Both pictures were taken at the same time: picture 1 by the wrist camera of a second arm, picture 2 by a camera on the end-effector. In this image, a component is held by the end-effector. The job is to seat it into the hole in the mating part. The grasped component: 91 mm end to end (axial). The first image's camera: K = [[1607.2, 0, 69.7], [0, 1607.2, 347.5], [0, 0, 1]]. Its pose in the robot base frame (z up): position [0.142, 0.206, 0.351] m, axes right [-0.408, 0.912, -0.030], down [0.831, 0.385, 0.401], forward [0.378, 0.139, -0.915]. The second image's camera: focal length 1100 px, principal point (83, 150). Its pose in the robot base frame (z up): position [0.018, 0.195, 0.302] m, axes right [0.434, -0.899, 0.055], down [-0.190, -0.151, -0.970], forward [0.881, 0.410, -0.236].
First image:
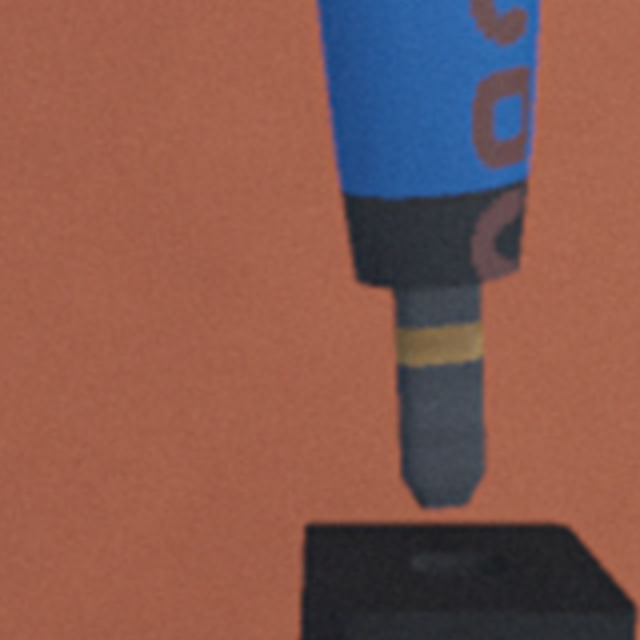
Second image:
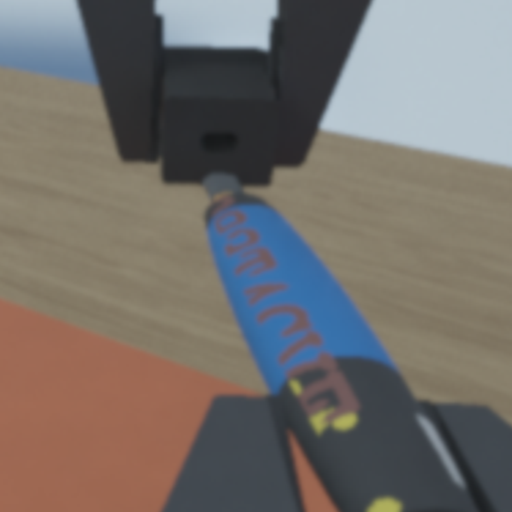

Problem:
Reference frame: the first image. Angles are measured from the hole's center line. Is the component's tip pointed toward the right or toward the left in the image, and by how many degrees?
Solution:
Toward the right, 5°

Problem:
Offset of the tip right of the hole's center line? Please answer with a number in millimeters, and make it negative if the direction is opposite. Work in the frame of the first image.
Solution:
-1

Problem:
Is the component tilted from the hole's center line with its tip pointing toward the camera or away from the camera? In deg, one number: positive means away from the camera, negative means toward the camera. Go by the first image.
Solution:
7

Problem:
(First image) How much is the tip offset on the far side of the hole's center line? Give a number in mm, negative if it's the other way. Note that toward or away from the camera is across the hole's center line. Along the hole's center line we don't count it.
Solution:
5

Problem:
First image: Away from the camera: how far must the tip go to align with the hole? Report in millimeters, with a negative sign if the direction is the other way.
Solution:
-5
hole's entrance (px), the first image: (460, 564)
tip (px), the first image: (443, 503)
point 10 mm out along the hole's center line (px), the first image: (470, 413)
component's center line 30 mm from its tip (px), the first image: (429, 52)
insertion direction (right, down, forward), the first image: [0.00, 0.97, 0.25]
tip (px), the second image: (217, 179)
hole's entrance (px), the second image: (219, 142)
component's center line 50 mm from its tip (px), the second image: (299, 320)
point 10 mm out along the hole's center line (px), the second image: (224, 168)
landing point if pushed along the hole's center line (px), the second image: (216, 173)
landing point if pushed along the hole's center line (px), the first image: (441, 533)

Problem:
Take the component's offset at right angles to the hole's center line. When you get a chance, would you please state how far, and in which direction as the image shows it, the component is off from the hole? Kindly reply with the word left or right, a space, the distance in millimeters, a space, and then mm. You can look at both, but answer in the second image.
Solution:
left 1 mm

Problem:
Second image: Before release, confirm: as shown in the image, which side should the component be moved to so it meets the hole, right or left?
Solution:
Right

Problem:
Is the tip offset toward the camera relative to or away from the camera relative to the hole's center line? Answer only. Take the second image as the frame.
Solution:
away

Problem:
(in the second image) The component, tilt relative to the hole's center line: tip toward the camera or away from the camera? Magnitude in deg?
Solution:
away, 4°

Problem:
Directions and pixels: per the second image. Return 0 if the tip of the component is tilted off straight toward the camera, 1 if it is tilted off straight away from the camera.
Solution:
1
